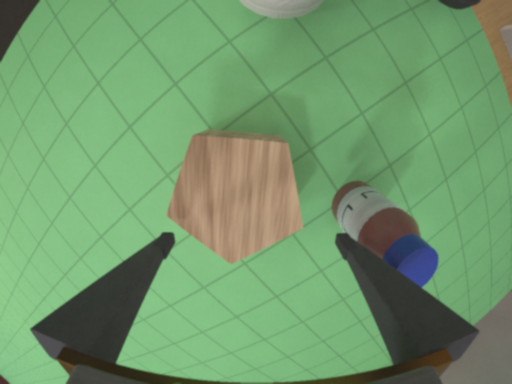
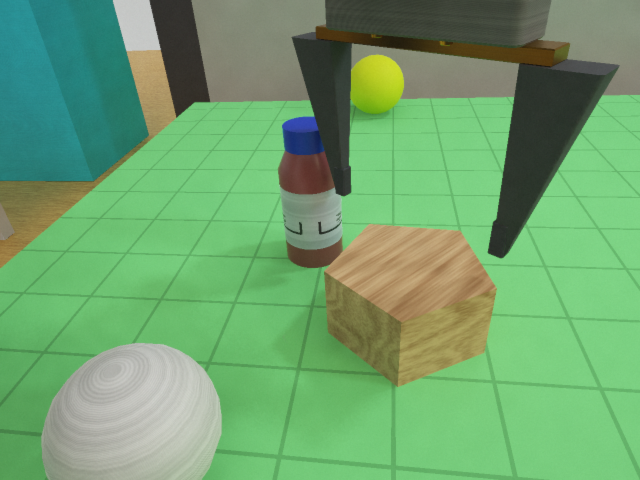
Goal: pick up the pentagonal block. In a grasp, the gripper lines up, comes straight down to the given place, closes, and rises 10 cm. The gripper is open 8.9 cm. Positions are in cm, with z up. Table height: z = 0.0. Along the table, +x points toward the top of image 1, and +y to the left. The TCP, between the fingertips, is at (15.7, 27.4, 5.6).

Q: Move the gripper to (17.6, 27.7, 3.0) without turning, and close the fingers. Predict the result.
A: A finger hits the pentagonal block on the way in.

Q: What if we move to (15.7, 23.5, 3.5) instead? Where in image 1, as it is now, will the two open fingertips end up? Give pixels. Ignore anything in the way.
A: (245, 222) and (378, 220)

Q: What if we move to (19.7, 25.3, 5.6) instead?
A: (207, 164) and (380, 167)

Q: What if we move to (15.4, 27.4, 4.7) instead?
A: (180, 233) and (329, 234)
